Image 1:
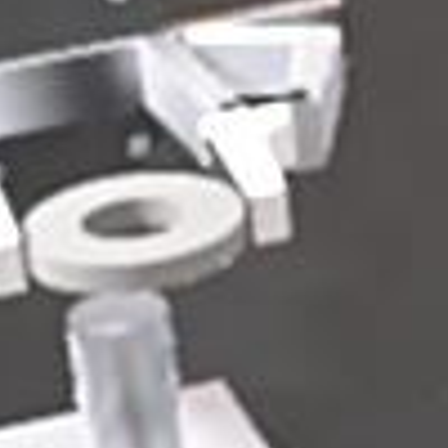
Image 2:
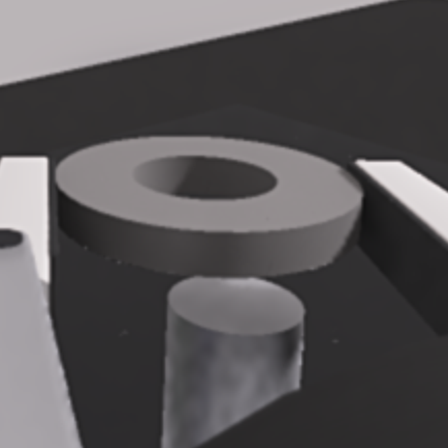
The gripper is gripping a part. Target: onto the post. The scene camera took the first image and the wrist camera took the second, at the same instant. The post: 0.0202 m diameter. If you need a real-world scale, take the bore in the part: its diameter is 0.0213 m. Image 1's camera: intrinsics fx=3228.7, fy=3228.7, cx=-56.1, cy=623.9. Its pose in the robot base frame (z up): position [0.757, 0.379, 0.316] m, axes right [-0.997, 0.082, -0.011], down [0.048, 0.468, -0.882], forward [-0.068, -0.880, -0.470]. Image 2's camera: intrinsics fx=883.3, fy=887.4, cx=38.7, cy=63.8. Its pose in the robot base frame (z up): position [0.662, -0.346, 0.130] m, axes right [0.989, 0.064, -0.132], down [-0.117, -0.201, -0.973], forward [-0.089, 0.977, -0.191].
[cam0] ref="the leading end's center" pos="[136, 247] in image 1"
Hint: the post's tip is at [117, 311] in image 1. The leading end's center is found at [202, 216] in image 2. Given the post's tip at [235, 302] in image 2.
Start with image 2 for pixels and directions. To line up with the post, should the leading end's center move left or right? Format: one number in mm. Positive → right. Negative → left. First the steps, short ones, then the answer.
Leading end at [202, 216], post at [235, 302]
Gap along the axis ≈ 13.3 mm
Pushed straight on, it lands at [198, 299]
Its miss has a component of 36.7 px left
Scale that way ≈ 6.72 px/mm
Offset = 36.7 / 6.72 = 5.5 mm
Final answer: +5.5
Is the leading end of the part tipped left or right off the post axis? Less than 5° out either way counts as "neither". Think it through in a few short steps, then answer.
Leading end at [202, 216]
10 mm back along its center line: [204, 152]
If it were straight, that would be at [205, 152]
The difference has a component of 0.6 px left
At about 6.89 px/mm, that's 0.6 / 6.89 = 0.1 mm
Its tail end leans asin(0.1 / 10) = 1° that way, so its leading end points right
Final answer: neither
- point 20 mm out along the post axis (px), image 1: [104, 220]
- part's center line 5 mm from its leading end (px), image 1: [133, 224]
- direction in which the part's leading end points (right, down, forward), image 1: [0.14, 0.86, 0.49]
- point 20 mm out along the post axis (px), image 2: [242, 175]
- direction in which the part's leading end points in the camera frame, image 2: [0.00, 0.98, 0.19]
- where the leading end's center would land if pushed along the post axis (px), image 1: [144, 308]
